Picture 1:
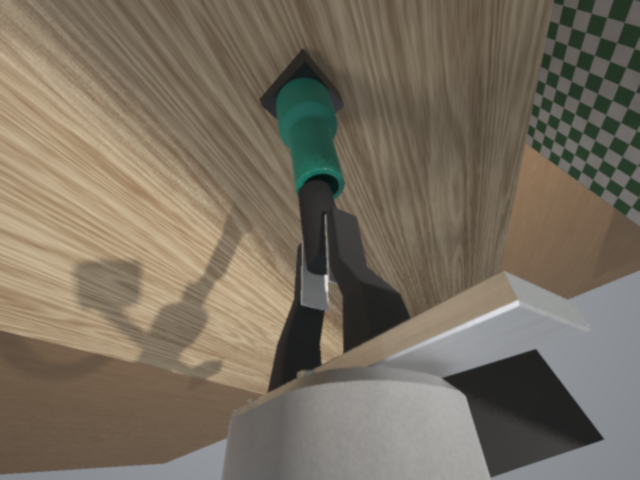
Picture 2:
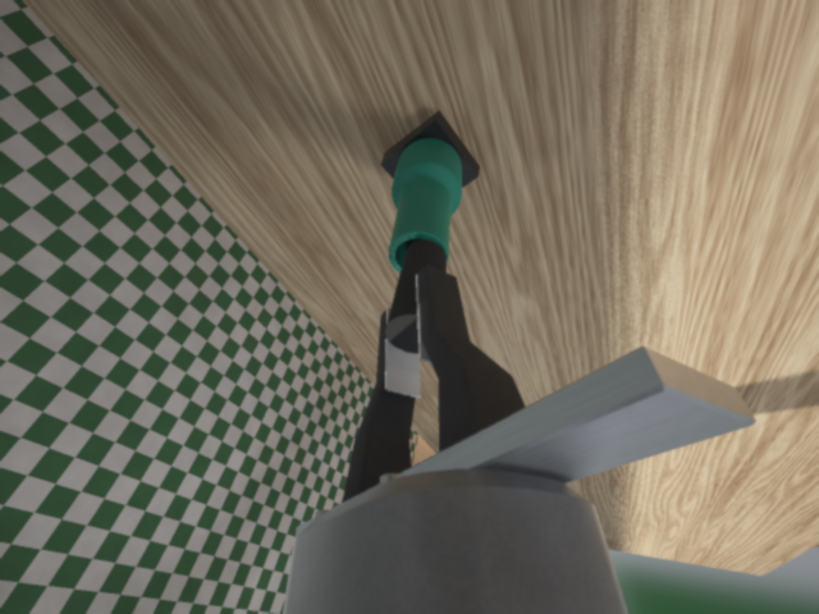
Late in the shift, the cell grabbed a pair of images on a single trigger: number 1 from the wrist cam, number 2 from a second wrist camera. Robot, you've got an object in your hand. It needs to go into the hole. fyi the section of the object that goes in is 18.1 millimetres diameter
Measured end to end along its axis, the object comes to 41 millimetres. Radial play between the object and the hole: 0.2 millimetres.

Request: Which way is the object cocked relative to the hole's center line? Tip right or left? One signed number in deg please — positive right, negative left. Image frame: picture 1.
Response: -1
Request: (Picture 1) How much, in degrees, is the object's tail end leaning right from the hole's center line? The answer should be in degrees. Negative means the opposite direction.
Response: 1
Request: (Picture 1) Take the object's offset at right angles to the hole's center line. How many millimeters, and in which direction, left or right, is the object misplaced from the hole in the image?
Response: 3 mm, left
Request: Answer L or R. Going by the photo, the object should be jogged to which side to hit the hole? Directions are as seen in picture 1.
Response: R
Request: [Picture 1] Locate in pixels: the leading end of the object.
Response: (314, 192)
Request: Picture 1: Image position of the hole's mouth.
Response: (320, 188)
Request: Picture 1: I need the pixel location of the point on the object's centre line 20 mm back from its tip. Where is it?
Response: (321, 224)
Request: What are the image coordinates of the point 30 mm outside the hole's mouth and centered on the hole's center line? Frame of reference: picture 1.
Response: (330, 237)
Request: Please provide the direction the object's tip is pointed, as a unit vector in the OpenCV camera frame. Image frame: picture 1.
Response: [-0.16, -0.81, 0.56]
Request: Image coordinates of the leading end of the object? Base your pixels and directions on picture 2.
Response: (425, 257)
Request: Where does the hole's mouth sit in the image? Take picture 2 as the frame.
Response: (418, 257)
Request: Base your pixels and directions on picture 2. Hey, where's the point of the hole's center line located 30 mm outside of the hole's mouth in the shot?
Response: (411, 312)
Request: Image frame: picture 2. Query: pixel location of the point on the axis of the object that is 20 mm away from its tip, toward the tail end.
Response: (421, 291)
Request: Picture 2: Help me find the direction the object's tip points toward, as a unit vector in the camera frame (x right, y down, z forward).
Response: [0.12, -0.71, 0.69]
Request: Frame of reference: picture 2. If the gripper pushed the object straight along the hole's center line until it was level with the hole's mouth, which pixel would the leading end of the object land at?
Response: (426, 255)
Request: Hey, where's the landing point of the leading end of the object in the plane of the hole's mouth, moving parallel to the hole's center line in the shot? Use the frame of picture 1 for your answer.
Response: (314, 190)
